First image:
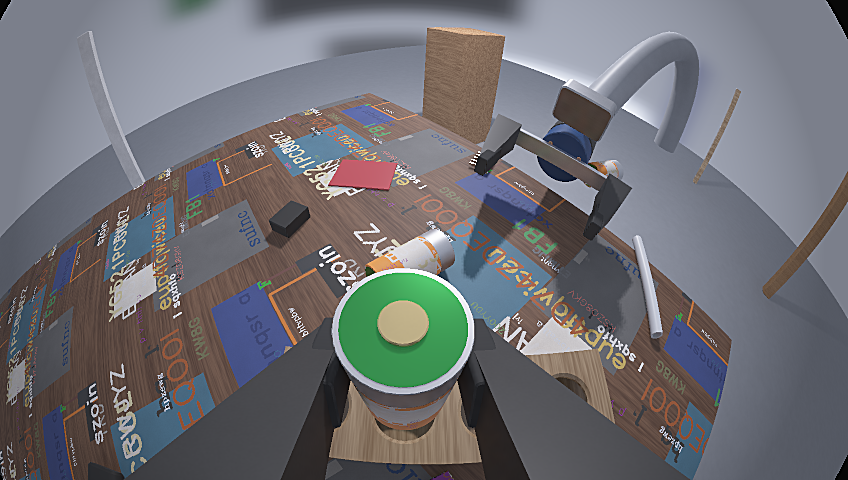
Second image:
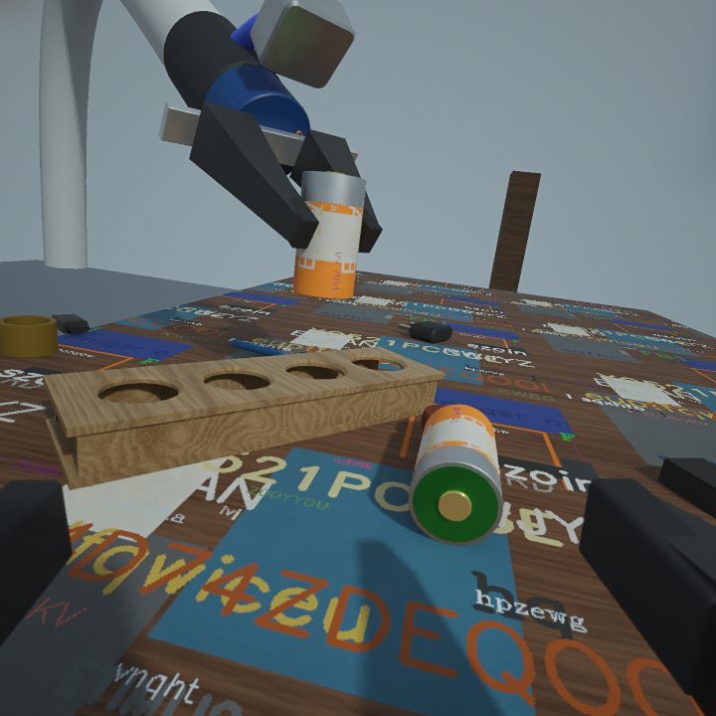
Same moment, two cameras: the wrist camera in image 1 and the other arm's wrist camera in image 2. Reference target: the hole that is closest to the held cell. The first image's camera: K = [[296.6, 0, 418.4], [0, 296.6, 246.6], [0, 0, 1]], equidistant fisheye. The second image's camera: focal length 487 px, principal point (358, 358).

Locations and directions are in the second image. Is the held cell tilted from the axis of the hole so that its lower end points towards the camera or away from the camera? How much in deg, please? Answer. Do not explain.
0°
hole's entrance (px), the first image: (404, 410)
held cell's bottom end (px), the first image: (404, 391)
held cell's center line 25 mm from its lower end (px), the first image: (404, 373)
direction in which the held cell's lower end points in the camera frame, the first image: [-0.04, 0.67, 0.74]
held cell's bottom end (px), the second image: (322, 293)
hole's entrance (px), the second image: (315, 368)
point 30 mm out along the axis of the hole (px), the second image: (320, 317)
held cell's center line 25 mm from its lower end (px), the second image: (327, 247)
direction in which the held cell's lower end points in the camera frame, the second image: [-0.12, 0.96, 0.26]
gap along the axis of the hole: 4.32 cm
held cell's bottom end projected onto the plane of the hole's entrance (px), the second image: (315, 368)
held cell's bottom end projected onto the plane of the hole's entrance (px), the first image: (404, 410)
